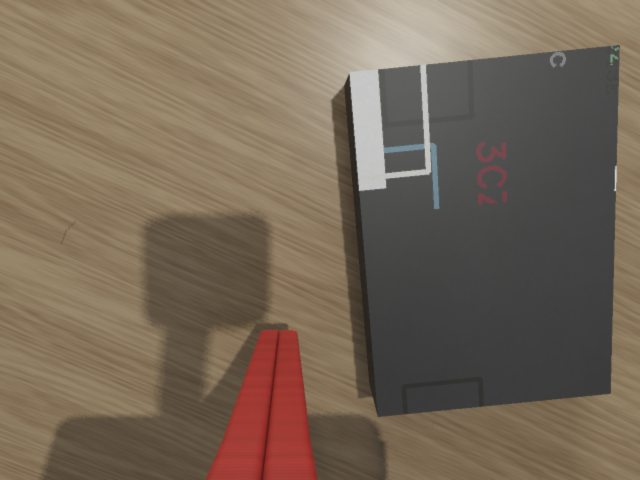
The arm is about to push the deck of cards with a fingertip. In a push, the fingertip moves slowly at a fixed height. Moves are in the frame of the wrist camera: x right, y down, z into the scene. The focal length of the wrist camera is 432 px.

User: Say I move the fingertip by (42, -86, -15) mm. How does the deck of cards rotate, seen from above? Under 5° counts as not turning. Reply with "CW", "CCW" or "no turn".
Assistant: CW

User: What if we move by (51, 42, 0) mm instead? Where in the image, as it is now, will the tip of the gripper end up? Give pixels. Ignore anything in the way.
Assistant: (450, 477)
